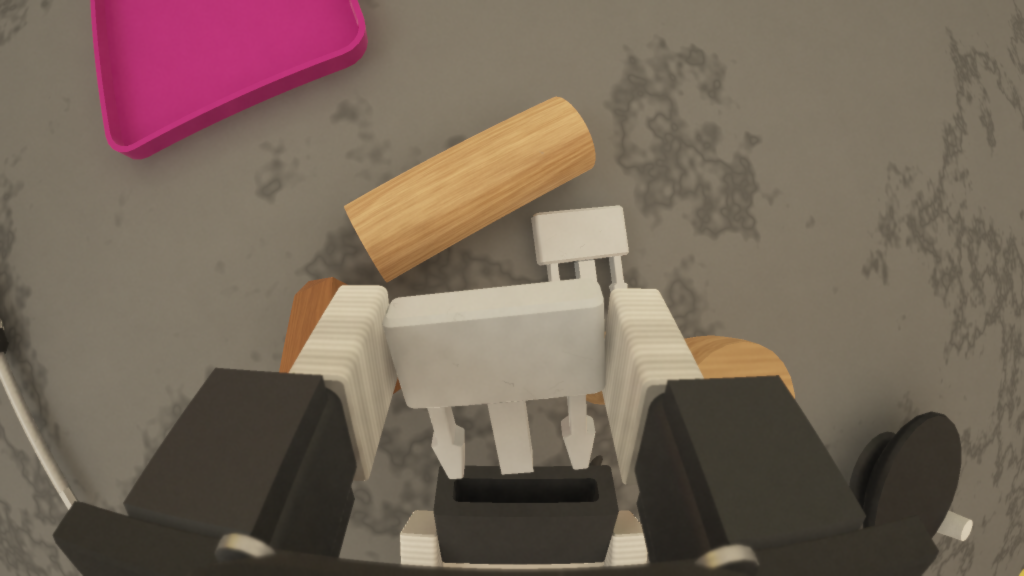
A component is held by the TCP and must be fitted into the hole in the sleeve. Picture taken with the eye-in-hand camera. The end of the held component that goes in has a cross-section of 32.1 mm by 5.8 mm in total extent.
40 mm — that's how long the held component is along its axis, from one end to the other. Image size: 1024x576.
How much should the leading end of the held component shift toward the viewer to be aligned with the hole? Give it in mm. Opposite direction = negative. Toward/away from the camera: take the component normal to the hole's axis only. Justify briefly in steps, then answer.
Leading end at (517, 464), hole at (526, 490)
Gap along the axis ≈ 13.5 mm
Pushed straight in, it lands at (516, 502)
Its miss has a component of 11.8 px toward the viewer
Scale that way ≈ 3.41 px/mm
Offset = 11.8 / 3.41 = 3.5 mm
So: -3.5

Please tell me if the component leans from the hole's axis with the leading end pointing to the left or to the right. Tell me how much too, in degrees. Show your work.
Leading end at (517, 464)
30 mm back along its center line: (498, 349)
If it were straight, that would be at (521, 349)
The difference has a component of 23.1 px to the left
At about 5.82 px/mm, that's 23.1 / 5.82 = 4.0 mm
Its tail end leans asin(4.0 / 30) = 8° that way, so its leading end points to the right
So: 8° right

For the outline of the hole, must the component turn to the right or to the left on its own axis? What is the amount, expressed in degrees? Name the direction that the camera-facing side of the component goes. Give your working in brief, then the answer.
Across its leading end, its midline runs from (449, 468) to (587, 457)
Matched to the hole, that would run from (449, 468) to (587, 457)
So it's rolled about 0°
So: 0°

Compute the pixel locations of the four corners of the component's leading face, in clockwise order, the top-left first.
(450, 458), (585, 447), (588, 468), (448, 479)

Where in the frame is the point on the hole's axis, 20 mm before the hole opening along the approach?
(529, 431)

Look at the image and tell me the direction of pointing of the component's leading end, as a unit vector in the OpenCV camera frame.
[0.12, 0.87, 0.48]
